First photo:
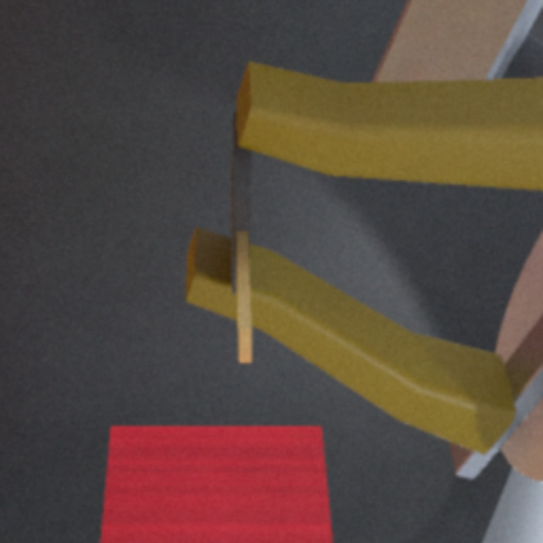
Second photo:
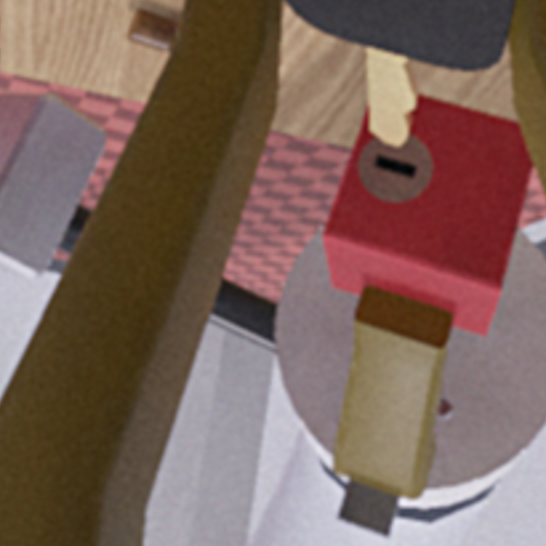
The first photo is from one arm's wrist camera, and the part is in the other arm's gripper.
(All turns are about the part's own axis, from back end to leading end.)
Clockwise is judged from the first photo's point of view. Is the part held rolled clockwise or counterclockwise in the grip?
counterclockwise
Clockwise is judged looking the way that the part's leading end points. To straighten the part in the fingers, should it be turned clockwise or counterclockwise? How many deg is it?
counterclockwise, 18°
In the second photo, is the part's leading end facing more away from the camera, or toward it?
away
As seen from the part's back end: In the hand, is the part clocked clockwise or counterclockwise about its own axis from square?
clockwise
